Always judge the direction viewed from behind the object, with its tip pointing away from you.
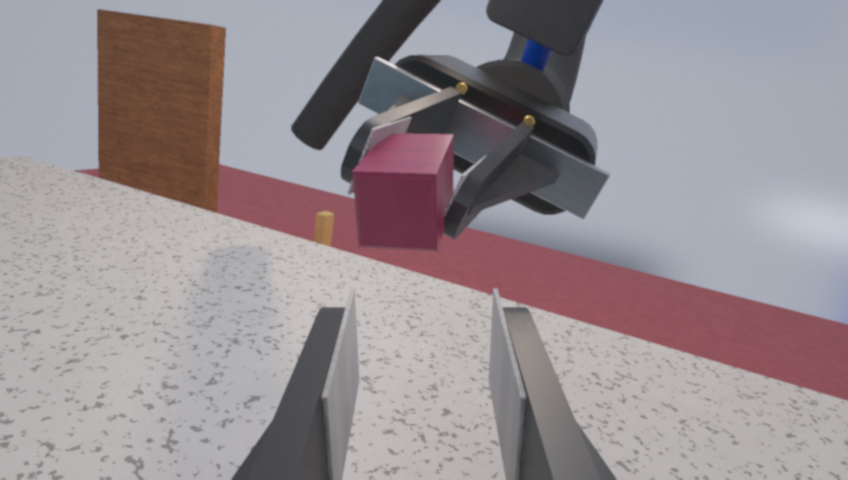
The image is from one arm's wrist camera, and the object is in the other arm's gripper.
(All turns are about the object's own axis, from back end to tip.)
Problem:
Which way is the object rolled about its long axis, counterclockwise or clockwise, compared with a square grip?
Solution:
Clockwise
